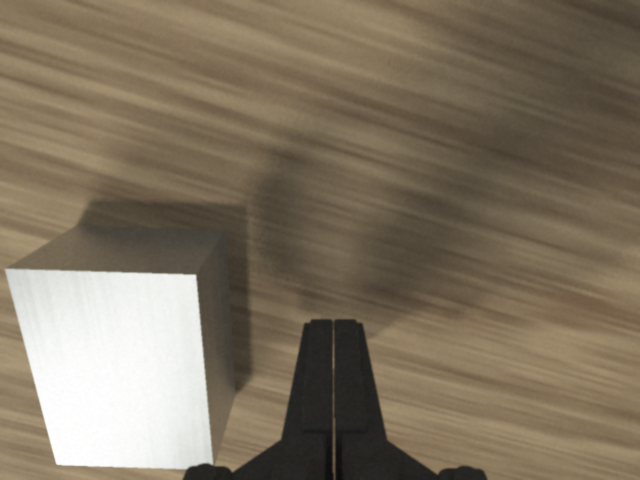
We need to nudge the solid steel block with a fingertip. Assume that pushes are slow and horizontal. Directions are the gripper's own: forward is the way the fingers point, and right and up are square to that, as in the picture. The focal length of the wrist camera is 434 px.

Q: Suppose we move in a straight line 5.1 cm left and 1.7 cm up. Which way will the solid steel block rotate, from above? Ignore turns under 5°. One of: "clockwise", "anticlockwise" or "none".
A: anticlockwise
